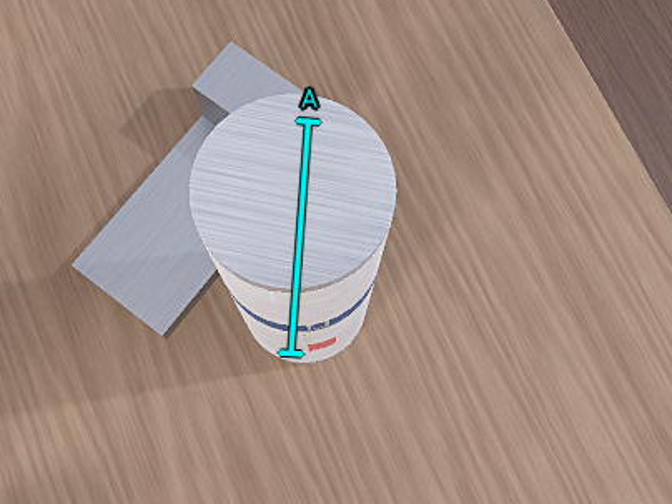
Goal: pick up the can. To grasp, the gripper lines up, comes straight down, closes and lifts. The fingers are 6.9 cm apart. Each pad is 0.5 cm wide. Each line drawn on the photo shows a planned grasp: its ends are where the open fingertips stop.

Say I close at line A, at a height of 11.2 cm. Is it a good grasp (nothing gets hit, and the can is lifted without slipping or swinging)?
Yes.
